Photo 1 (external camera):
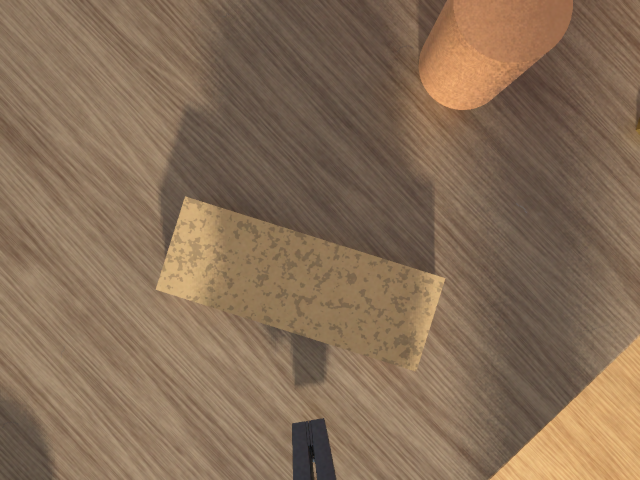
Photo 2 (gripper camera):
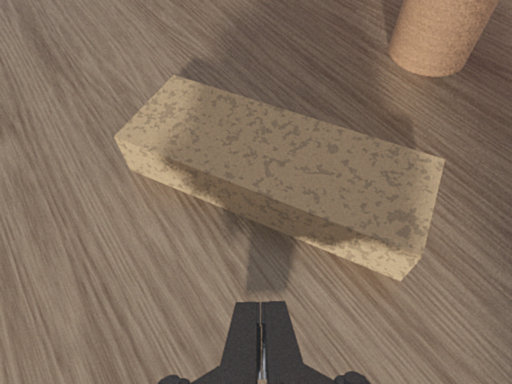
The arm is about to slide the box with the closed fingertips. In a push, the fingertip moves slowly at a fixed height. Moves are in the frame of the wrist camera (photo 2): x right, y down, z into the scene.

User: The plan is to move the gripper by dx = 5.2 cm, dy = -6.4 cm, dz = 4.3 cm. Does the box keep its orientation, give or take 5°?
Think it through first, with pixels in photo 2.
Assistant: The push goes from (261, 328) to (364, 165).
In photo 2, it goes mostly up.
The center of mass is at (272, 165). Projected to the push's height, it's at (273, 155).
The push's line passes right of the center of mass.
Pushing up, right of the center of mass, turns it counterclockwise.
Answer: No.
